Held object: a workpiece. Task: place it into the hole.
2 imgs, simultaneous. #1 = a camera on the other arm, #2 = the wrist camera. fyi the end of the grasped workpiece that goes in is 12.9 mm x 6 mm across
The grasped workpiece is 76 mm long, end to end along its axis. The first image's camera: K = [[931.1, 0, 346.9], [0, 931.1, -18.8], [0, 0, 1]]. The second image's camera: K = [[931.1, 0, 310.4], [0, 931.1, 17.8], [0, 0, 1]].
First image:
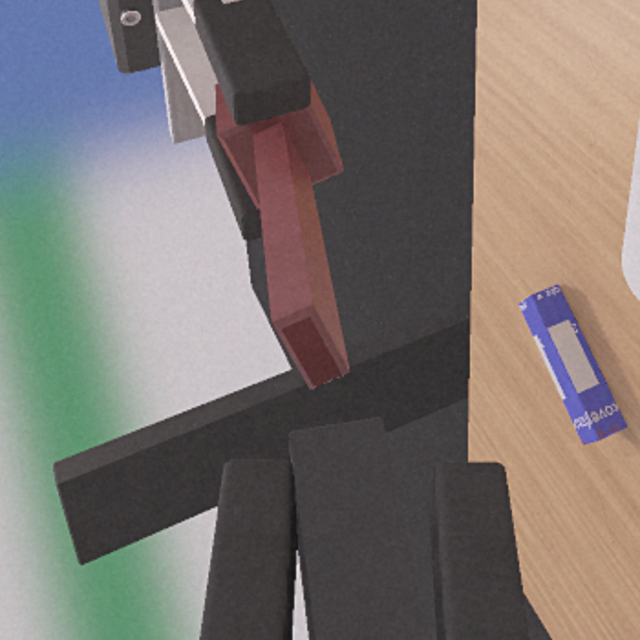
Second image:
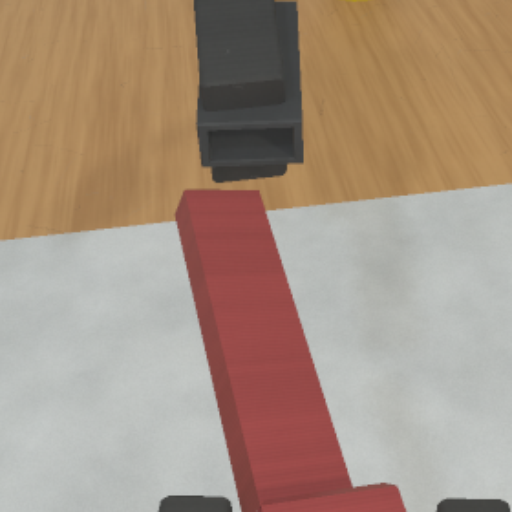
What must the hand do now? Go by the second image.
Swing the workpiece's tail end 14° to the left, pivoting on its tip. Roll it 21° anticlockwise, as seen from its tail end. Move the workpiece 6 mm to the right and 1 mm away from the viewer. Then slide it straight in.

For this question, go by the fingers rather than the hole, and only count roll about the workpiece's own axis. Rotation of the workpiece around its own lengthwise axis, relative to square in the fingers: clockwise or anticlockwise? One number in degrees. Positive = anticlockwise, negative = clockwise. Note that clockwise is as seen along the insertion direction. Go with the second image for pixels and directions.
-22

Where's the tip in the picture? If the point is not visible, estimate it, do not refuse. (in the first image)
[312, 352]

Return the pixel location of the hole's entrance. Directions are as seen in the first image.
[335, 463]

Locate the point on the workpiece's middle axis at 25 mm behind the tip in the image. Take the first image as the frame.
[295, 242]

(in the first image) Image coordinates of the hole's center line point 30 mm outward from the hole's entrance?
[304, 273]

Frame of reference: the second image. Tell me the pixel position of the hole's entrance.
[251, 145]

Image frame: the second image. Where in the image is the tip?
[216, 198]

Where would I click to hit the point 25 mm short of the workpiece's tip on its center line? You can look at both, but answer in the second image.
[251, 331]

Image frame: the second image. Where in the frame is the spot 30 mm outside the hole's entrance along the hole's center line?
[249, 293]

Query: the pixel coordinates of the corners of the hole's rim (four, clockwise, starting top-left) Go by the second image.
[207, 131], [292, 128], [293, 158], [210, 161]

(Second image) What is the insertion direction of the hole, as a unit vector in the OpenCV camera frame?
[-0.04, -0.64, 0.76]

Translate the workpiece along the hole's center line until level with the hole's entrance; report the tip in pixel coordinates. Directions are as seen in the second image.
[218, 142]

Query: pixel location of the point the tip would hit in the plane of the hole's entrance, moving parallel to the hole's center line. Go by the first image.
[326, 440]

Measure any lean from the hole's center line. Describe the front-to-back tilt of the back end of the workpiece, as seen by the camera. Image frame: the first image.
Leaning away from the camera

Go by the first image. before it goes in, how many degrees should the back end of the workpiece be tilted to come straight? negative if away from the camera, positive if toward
+14°

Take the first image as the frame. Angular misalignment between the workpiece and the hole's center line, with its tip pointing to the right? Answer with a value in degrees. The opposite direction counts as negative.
0

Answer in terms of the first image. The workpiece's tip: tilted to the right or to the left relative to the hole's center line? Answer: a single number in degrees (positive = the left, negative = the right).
0
